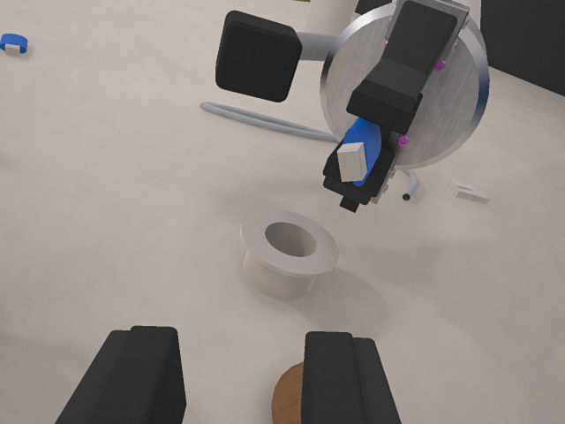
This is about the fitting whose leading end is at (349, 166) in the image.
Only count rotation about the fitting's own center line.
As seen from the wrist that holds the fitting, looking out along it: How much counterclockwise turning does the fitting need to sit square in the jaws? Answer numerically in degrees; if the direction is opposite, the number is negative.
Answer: +29
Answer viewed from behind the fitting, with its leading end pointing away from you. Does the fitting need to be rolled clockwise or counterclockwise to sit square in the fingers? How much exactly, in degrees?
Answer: 29° counterclockwise
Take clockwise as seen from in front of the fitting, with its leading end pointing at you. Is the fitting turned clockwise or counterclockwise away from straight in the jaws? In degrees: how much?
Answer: 29° counterclockwise
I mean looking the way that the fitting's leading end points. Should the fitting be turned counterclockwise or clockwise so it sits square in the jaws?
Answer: Counterclockwise
